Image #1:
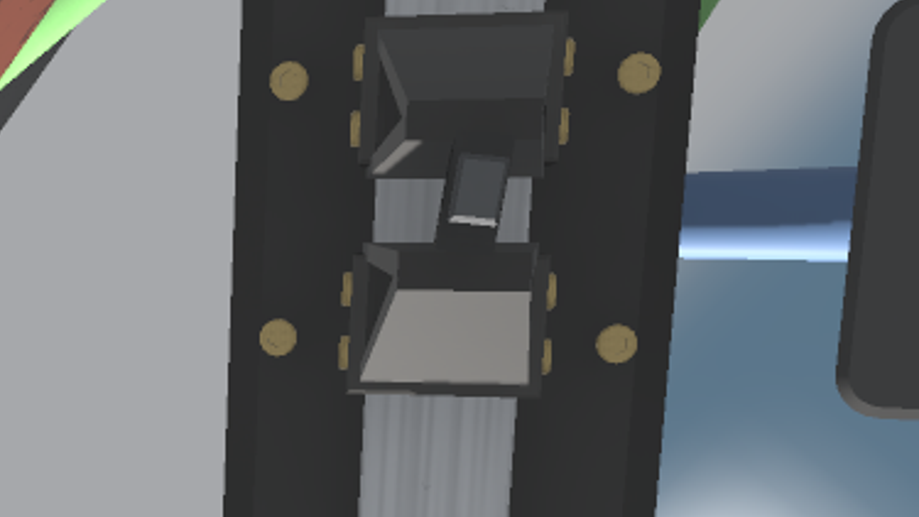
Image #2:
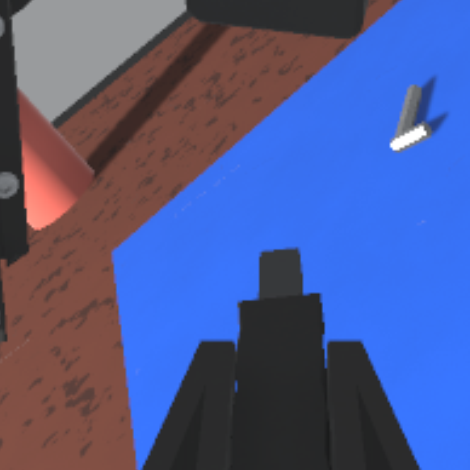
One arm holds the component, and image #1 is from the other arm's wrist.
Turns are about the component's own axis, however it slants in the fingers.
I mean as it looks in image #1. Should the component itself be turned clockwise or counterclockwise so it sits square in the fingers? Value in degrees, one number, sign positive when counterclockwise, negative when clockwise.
7
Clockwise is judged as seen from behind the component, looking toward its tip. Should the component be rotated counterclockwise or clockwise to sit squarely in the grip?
clockwise
